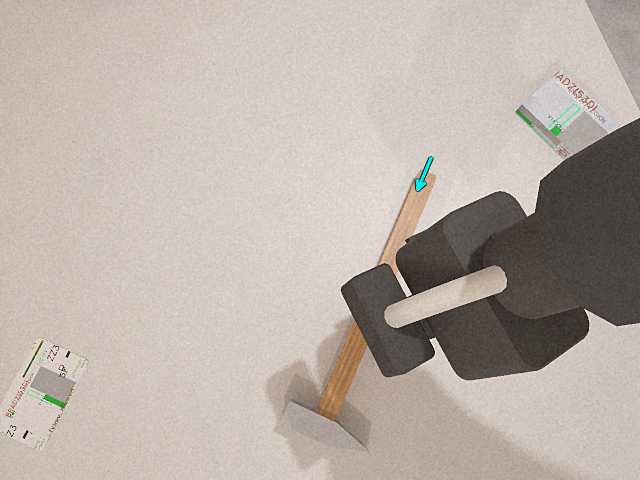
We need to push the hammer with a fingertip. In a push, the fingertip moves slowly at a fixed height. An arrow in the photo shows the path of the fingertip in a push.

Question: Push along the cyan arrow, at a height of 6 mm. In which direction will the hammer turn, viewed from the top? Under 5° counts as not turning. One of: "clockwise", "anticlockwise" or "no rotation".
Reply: no rotation
